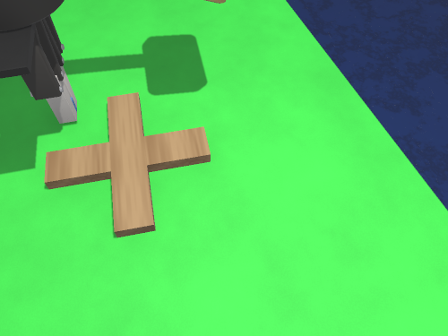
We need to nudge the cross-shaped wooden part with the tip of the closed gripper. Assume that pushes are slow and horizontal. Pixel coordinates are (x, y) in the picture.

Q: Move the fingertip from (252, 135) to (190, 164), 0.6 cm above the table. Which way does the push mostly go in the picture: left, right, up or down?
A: left

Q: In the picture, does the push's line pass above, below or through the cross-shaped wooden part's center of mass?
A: Below it

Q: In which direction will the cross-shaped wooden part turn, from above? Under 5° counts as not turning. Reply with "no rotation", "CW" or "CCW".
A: CW
